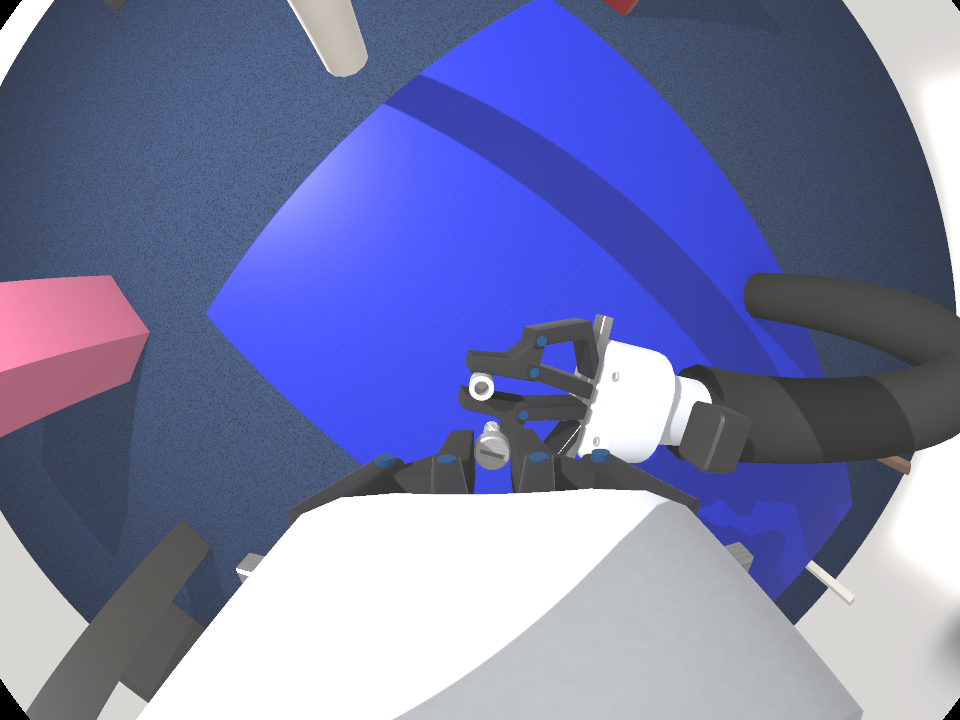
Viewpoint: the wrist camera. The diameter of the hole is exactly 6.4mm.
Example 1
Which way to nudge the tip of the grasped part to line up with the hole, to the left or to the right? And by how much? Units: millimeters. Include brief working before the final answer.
Tip at [491, 428], hole at [481, 388]
Gap along the axis ≈ 28.5 mm
Pushed straight in, it lands at [489, 407]
Its miss has a component of 8.3 px to the right
Scale that way ≈ 2.28 px/mm
Offset = 8.3 / 2.28 = 3.6 mm
=> 3.6 mm left
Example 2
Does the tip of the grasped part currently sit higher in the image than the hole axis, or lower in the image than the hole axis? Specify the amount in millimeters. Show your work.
Tip at [491, 428], hole at [481, 388]
Gap along the axis ≈ 28.5 mm
Pushed straight in, it lands at [489, 407]
Its miss has a component of 18.8 px toward the bottom of the picture
Scale that way ≈ 2.2 px/mm
Offset = 18.8 / 2.2 = 8.5 mm
=> 8.5 mm lower
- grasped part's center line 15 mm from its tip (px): [492, 443]
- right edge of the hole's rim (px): [488, 388]
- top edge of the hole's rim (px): [481, 381]
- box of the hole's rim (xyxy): [474, 381, 488, 395]
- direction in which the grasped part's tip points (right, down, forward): [0.01, -0.14, 0.99]
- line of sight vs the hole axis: 13°
